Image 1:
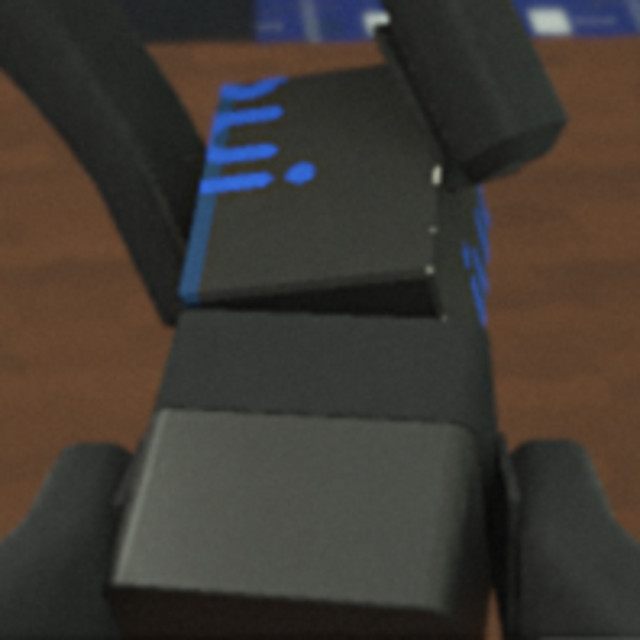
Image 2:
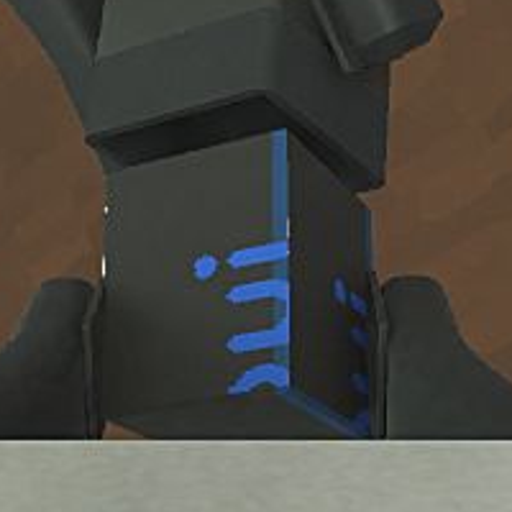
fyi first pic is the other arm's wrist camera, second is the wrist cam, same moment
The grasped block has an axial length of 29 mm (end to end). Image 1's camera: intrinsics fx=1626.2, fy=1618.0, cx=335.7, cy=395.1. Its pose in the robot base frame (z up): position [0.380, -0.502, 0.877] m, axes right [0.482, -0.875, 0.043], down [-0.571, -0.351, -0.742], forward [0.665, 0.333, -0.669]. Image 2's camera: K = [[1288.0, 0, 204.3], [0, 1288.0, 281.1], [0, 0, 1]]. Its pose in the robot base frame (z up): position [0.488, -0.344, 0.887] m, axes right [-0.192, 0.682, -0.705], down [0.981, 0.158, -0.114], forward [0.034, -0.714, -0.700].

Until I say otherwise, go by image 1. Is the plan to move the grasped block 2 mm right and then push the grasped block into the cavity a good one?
No. Tilt the grasped block's back end 4° right and 3° to the near side, pivoting on its leading end. Twist it 7° counterclockwise, as seen from its back end. Then make that move, and guide it straight in.

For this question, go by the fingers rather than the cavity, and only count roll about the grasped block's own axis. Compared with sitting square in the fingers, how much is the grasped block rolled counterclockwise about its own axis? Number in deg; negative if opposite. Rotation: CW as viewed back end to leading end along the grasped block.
26
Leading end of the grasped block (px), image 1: [334, 369]
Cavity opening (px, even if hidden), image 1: [348, 410]
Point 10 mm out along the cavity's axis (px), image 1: [364, 325]
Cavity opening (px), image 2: [236, 162]
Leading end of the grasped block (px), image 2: [242, 188]
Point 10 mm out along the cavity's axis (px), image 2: [228, 239]
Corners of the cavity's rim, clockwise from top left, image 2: [92, 140], [263, 94], [376, 184], [213, 218]
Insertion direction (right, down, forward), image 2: [0.10, -0.93, 0.36]
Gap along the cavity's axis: 4 mm
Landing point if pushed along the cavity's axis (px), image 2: [245, 157]
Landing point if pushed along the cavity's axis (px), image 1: [327, 404]

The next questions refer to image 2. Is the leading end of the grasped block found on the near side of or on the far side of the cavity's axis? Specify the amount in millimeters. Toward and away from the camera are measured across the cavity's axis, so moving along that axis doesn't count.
Near side, 2 mm

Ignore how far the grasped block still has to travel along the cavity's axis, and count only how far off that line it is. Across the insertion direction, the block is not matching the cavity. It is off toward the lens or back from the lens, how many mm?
Toward the lens, 2 mm.

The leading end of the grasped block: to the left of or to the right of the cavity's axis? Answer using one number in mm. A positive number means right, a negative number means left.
1
